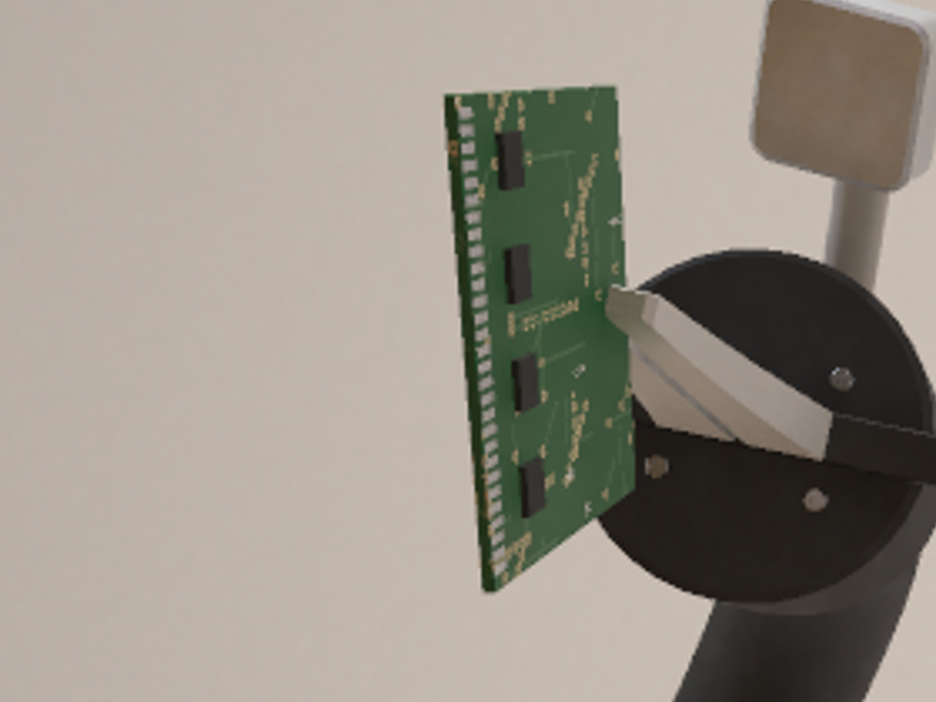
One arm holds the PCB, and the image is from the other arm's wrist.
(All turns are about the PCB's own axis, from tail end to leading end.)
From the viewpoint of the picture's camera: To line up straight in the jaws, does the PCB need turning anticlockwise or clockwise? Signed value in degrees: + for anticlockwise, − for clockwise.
-8.7
